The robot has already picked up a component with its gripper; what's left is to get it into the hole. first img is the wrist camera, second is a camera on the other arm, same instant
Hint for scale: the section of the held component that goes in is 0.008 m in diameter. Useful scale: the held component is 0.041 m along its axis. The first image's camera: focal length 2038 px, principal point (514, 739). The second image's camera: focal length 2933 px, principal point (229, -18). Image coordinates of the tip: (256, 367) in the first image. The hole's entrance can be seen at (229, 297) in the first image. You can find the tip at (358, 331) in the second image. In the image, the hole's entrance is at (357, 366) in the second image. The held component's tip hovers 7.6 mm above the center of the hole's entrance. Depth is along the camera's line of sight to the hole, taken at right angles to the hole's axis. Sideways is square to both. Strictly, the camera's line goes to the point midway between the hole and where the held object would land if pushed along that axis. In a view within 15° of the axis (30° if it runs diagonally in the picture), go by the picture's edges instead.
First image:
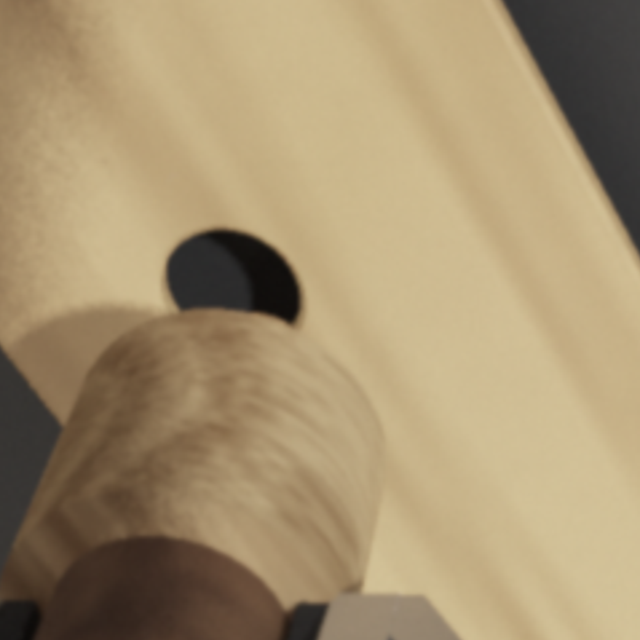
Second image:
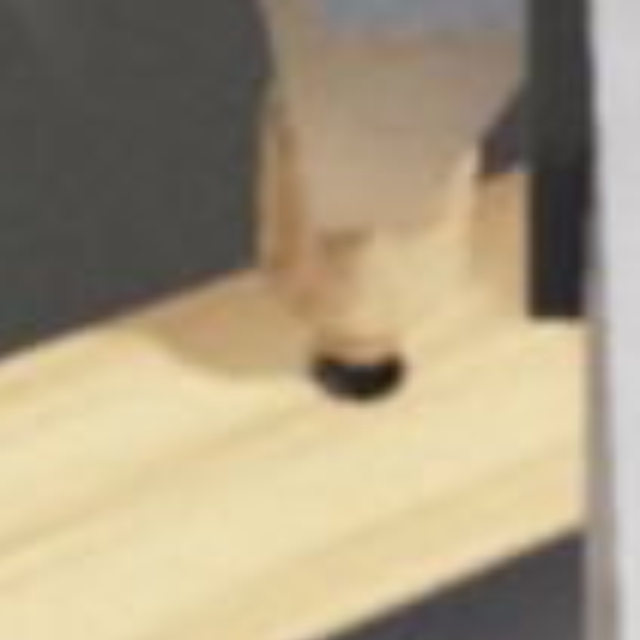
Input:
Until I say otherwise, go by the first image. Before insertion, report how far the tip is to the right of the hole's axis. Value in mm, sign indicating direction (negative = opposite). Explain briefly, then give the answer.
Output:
Tip at (256, 367), hole at (229, 297)
Gap along the axis ≈ 7.6 mm
Pushed straight in, it lands at (277, 304)
Its miss has a component of 47.3 px to the right
Scale that way ≈ 15.88 px/mm
Offset = 47.3 / 15.88 = 3.0 mm
Answer: 3.0
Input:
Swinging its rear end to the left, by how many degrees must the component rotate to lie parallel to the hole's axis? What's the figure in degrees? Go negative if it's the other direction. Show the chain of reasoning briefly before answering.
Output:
Tip at (256, 367)
20 mm back along its center line: (195, 563)
If it were straight, that would be at (192, 563)
The difference has a component of 2.5 px to the right
At about 18.78 px/mm, that's 2.5 / 18.78 = 0.1 mm
Its rear end leans asin(0.1 / 20) = 0° that way
Answer: 0
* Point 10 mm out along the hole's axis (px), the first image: (199, 380)
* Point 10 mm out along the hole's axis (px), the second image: (362, 289)
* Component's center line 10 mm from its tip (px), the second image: (363, 251)
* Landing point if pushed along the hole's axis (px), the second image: (354, 390)
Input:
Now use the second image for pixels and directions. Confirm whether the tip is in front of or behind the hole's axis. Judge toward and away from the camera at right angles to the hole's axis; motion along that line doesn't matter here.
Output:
In front
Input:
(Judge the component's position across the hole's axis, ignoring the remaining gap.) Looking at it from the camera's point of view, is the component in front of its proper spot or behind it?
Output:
front
